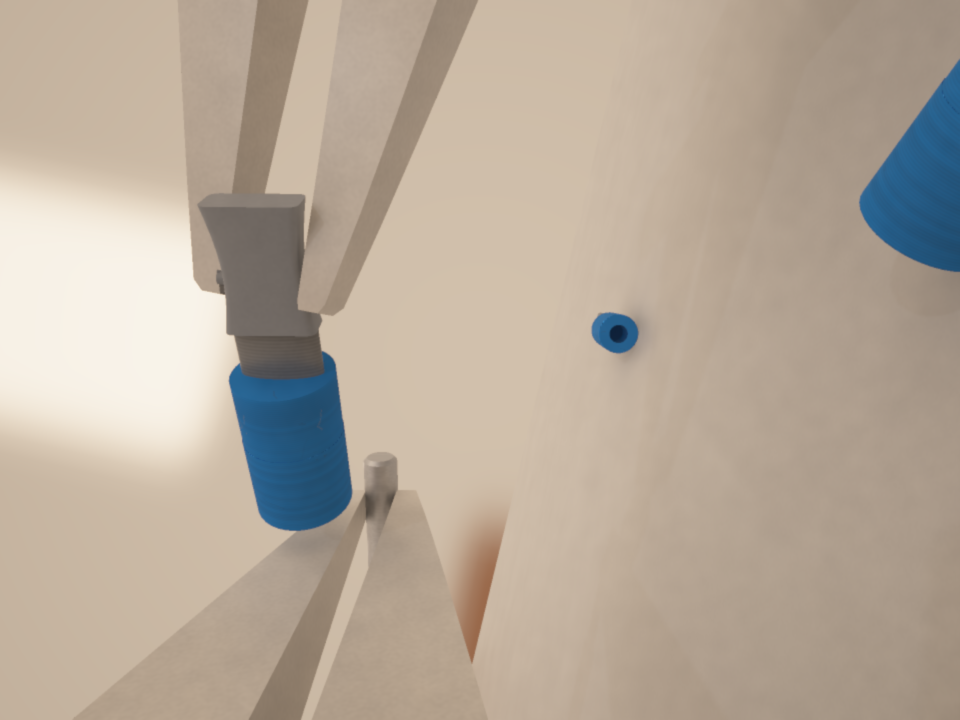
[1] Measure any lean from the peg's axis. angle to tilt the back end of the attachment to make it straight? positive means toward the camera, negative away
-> -17.5°

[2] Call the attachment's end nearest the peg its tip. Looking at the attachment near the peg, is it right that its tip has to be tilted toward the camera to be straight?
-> Yes

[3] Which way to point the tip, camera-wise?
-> Toward the camera.

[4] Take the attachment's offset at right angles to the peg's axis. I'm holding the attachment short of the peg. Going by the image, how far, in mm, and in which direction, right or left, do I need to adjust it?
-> 17 mm, right

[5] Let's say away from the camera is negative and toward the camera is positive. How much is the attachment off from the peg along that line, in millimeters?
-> +26 mm

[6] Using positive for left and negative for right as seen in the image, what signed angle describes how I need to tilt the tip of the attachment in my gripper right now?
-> 3.4°

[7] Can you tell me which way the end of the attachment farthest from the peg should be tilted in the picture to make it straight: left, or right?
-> Right
